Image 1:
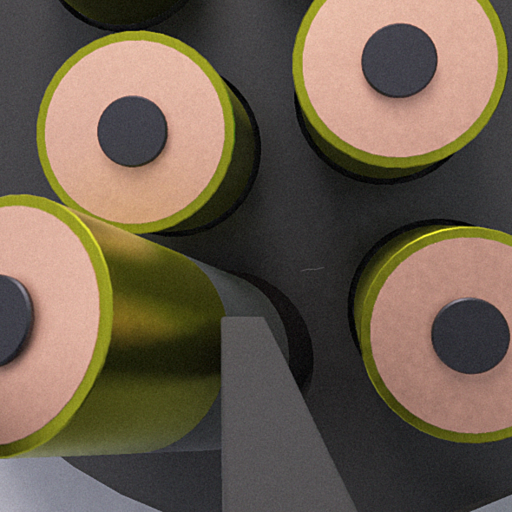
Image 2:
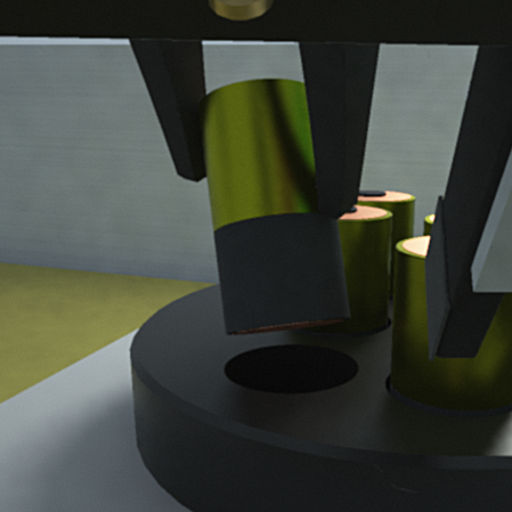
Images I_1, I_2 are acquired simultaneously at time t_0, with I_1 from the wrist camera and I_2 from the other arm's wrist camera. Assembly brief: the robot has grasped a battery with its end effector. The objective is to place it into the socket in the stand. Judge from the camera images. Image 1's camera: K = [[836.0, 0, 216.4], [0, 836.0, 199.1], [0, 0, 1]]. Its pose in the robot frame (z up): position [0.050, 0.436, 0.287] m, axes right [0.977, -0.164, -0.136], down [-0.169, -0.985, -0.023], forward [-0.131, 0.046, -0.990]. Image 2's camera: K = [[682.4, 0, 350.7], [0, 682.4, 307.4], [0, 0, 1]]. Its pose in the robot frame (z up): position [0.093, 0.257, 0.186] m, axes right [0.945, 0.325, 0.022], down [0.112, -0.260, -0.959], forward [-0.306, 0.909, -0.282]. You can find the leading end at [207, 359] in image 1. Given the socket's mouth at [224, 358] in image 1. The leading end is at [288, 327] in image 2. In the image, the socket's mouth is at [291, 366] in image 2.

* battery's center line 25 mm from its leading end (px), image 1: [141, 347]
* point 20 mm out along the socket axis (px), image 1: [210, 377]
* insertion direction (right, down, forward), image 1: [0.14, 0.02, 0.99]
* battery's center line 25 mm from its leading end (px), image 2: [277, 234]
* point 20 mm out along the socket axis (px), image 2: [291, 293]
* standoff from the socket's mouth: 10 mm
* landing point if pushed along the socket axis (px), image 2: [289, 363]
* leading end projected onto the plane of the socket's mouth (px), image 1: [214, 350]
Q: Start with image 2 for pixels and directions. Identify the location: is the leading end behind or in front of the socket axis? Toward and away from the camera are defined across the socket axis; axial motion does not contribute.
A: behind
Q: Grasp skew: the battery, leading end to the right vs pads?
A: yes
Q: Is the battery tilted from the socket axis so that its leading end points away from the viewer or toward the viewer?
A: toward
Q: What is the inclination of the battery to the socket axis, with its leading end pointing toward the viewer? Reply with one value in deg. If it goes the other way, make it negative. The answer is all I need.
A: 21
